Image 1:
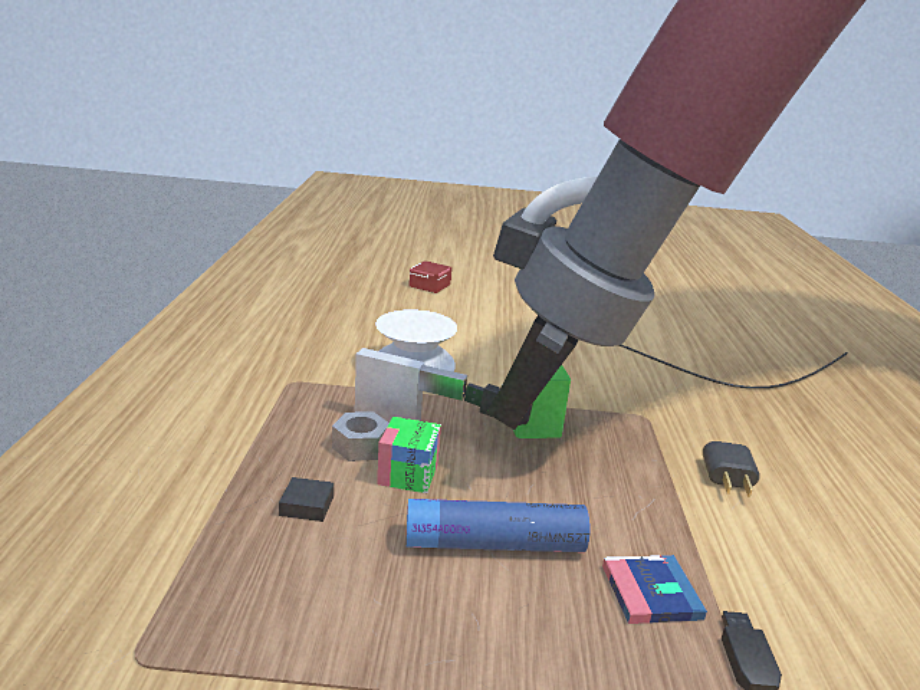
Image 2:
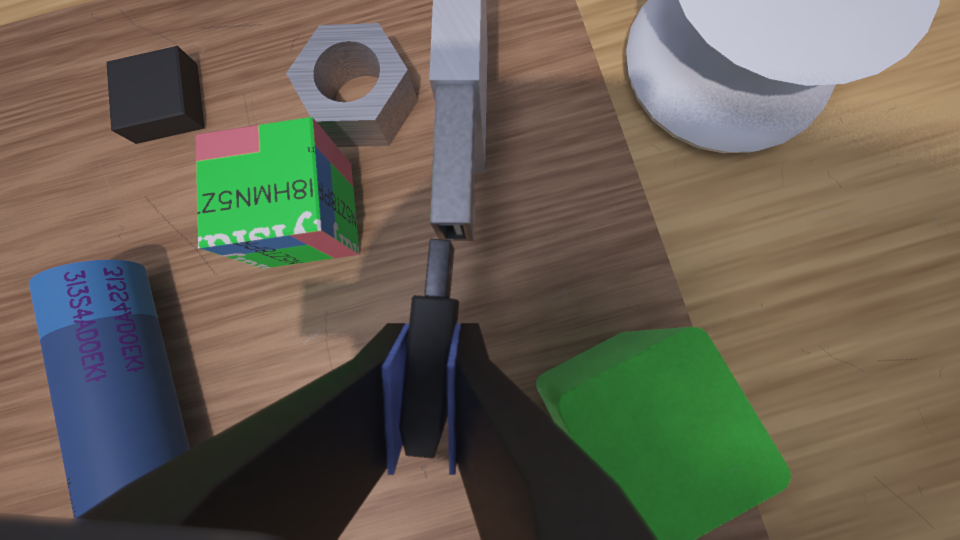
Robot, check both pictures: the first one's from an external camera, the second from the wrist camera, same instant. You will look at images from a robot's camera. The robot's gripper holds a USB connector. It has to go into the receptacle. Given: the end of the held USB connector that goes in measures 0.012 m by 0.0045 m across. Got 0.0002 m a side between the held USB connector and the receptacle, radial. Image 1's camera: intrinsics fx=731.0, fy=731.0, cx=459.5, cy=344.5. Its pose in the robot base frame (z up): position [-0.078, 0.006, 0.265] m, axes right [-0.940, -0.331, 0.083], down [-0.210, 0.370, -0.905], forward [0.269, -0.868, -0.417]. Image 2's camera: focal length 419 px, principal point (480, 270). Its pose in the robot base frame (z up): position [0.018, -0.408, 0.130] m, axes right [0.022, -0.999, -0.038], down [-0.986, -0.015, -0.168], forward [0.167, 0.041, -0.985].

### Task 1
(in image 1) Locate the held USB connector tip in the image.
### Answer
(466, 391)
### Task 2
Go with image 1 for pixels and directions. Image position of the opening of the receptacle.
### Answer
(464, 388)
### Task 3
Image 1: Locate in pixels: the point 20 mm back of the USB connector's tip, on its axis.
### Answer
(495, 401)
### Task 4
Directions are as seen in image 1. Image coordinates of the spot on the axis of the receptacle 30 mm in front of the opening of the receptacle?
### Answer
(508, 398)
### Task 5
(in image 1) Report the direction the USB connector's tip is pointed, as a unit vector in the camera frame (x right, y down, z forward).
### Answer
[-0.91, -0.31, 0.29]
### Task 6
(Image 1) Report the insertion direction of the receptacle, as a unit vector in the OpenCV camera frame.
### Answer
[-0.94, -0.21, 0.27]
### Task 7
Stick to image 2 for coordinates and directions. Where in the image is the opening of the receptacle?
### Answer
(453, 232)
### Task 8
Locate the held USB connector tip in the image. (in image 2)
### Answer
(442, 243)
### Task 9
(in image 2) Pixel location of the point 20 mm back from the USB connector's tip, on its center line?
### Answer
(434, 334)
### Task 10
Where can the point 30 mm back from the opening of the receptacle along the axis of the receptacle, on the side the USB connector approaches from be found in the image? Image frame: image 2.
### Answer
(448, 372)
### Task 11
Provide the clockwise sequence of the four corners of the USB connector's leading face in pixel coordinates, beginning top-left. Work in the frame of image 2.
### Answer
(429, 238), (451, 240), (454, 248), (435, 246)
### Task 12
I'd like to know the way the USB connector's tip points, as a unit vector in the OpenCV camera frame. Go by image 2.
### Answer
[0.09, -0.99, 0.09]
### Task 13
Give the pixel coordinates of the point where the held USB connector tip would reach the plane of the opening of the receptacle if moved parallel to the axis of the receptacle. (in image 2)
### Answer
(443, 233)
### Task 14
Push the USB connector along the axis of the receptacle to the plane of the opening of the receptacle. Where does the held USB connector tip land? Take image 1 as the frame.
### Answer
(463, 391)
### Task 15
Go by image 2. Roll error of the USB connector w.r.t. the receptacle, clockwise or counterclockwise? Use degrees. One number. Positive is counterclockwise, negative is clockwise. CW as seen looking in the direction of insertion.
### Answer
-2
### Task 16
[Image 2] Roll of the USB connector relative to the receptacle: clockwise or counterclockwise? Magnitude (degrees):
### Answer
2 deg clockwise
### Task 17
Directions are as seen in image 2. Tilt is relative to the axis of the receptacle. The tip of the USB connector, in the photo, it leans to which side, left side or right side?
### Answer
right
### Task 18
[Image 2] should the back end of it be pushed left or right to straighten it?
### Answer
right
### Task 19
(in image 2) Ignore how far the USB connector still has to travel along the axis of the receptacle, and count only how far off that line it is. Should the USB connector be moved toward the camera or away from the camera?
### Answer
toward the camera
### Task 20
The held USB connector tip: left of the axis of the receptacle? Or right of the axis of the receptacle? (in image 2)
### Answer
left
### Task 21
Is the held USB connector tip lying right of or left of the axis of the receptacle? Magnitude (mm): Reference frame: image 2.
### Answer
2 mm left
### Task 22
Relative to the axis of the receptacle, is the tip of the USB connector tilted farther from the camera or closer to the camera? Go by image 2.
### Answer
closer
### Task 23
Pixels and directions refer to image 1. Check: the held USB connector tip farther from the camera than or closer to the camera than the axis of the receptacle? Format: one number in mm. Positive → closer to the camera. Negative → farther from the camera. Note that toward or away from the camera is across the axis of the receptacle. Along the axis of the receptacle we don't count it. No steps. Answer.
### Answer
2
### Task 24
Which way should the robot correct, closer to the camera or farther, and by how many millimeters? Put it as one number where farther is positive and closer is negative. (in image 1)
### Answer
+2 mm
